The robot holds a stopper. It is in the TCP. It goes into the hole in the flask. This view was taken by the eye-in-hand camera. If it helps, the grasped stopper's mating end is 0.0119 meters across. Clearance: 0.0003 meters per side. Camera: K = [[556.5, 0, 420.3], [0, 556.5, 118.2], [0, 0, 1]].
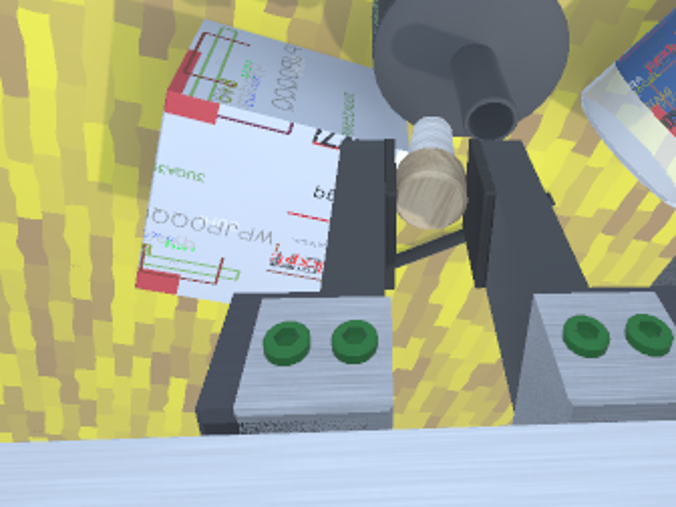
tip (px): (432, 133)

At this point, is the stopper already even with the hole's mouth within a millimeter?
yes
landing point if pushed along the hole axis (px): (431, 131)
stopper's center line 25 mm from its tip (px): (430, 190)
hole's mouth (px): (491, 121)

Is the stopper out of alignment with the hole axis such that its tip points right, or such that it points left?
right
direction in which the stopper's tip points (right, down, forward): [0.03, -0.50, 0.86]

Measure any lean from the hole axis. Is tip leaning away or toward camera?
away
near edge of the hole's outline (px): (487, 103)
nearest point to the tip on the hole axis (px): (491, 123)
